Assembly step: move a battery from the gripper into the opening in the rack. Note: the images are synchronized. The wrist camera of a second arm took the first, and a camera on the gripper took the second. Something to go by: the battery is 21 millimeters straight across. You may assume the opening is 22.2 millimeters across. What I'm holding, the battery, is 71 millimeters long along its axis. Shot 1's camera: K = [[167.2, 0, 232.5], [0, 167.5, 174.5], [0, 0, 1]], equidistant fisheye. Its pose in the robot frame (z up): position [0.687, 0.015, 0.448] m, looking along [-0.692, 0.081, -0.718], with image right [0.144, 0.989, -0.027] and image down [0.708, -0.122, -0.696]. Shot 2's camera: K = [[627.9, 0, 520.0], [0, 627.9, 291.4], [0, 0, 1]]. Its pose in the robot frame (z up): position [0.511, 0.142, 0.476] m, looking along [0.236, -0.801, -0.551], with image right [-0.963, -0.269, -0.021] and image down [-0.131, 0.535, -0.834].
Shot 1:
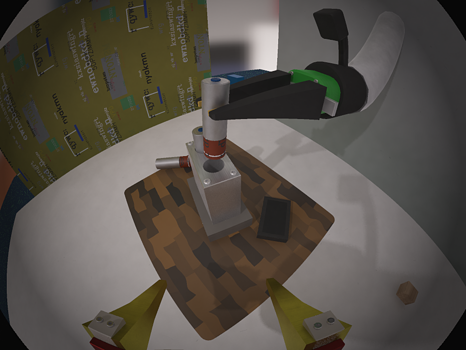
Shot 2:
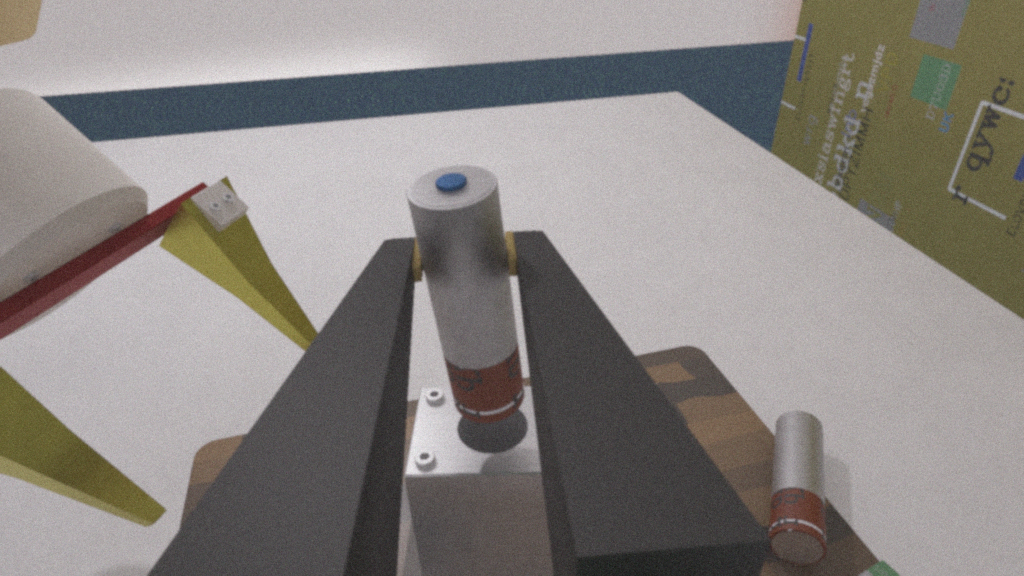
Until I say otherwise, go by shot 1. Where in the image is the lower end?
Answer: (214, 152)
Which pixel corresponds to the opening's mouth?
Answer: (213, 165)
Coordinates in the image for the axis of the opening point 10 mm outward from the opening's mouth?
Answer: (212, 157)
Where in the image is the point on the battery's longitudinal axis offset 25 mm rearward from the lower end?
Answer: (214, 130)
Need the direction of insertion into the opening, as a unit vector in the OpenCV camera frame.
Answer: [0.03, 0.70, 0.72]
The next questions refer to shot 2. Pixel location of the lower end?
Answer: (489, 396)
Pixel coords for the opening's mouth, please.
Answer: (492, 426)
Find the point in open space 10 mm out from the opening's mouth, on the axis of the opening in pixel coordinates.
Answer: (491, 402)
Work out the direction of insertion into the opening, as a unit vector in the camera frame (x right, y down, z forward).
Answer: [0.02, 0.83, 0.55]
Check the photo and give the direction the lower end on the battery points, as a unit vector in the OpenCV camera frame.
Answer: [0.09, 0.79, 0.61]
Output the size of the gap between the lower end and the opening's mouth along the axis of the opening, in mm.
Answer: 15.2
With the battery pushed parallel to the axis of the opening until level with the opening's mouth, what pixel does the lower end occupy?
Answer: (491, 433)
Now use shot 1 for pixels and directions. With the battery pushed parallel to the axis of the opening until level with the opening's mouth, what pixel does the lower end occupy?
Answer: (216, 164)
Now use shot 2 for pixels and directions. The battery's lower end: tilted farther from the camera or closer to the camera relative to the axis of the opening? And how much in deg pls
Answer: 4° farther
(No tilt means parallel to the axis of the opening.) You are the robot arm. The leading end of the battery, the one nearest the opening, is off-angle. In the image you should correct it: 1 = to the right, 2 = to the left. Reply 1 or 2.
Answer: 2
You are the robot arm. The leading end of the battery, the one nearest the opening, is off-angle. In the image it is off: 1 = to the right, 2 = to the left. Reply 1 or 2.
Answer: 1
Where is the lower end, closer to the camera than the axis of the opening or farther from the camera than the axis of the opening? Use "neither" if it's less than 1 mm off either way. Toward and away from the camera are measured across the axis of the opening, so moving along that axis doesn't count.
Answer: closer
